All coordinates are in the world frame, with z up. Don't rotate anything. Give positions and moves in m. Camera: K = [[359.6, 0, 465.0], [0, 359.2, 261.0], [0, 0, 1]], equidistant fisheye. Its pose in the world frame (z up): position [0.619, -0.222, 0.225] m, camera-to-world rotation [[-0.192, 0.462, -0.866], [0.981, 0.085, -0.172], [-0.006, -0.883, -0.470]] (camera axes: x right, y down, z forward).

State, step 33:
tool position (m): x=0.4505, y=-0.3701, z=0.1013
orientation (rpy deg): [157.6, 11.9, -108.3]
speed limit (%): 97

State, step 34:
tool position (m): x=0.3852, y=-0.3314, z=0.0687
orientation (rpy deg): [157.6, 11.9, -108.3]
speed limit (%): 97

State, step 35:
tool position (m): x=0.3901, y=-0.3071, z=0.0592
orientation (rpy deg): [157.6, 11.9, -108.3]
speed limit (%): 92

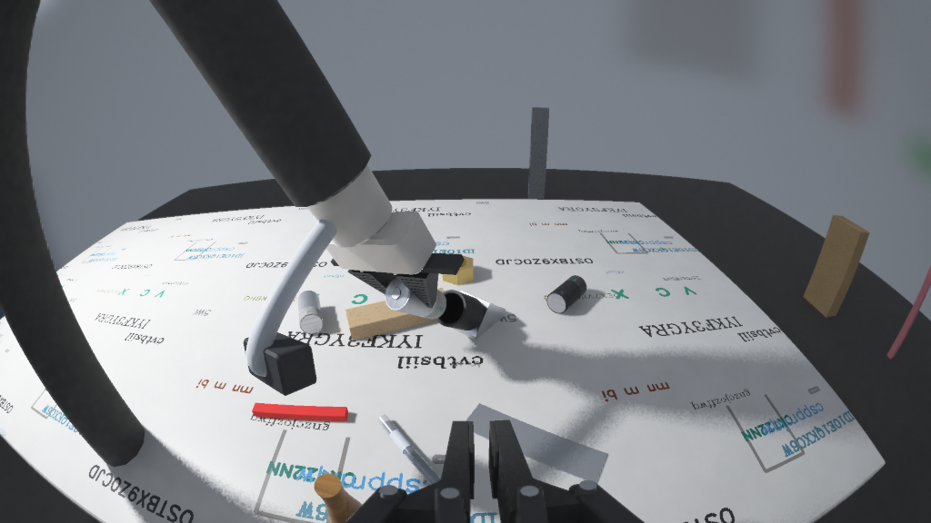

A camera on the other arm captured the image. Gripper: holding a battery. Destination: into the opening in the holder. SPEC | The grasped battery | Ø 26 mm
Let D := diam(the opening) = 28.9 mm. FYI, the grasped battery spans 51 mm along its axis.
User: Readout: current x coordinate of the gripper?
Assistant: 0.3901

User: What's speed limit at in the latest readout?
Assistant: 92%

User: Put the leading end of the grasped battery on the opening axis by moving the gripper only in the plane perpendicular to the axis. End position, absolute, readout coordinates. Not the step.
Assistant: x=0.3896, y=-0.3071, z=0.0598
